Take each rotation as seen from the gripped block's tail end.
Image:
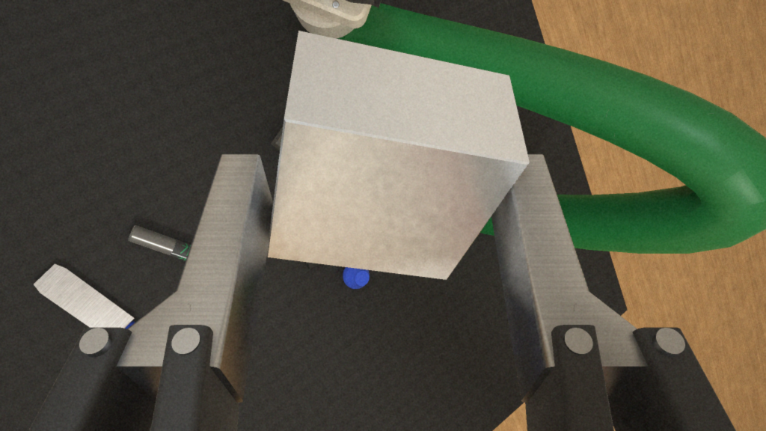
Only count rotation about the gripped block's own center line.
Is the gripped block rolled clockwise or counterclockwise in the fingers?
Clockwise
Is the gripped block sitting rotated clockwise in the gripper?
Yes
